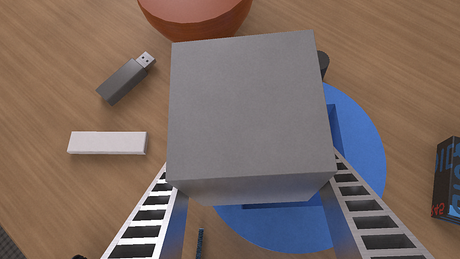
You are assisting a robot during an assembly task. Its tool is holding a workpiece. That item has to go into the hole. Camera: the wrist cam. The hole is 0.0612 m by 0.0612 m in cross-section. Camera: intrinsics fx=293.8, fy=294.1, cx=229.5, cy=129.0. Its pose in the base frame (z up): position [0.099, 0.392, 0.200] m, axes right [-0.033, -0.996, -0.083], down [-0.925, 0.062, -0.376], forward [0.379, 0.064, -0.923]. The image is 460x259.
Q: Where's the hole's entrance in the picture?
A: [290, 153]
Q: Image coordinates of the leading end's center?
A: [251, 153]
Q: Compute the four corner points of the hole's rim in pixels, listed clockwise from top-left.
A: [236, 110], [334, 103], [354, 204], [241, 209]
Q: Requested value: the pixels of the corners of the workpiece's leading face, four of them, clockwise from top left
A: [203, 113], [295, 106], [307, 201], [203, 206]
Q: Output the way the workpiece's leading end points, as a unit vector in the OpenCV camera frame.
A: [0.10, 0.36, 0.93]
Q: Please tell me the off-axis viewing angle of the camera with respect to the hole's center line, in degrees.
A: 18.6°
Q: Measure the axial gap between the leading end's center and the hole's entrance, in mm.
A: 10.5 mm
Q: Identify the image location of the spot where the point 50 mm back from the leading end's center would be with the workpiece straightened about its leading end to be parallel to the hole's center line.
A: [249, 116]
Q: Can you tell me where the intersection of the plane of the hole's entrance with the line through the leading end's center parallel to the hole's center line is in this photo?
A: [251, 159]
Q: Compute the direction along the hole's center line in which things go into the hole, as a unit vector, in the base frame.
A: [0.00, 0.00, -1.00]
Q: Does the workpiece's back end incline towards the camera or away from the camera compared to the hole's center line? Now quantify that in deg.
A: towards, 1.0°
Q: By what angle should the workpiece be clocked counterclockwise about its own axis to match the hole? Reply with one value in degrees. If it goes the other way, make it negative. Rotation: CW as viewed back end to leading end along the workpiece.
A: 0.0
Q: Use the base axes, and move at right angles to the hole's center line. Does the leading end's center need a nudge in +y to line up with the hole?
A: no
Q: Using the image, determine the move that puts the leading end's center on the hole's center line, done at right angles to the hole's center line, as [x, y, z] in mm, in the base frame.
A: [2.0, -23.1, 0.0]
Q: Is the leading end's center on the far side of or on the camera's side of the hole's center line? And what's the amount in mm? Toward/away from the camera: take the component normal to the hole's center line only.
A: camera's side, 7.4 mm
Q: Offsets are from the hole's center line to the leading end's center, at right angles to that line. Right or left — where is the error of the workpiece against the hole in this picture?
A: Left
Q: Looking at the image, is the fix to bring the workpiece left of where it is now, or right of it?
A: The fix is to bring it right.
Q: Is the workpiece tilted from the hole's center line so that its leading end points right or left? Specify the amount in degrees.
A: right, 1.0°
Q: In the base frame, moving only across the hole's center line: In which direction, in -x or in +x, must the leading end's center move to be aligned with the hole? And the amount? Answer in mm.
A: +x, 2.0 mm
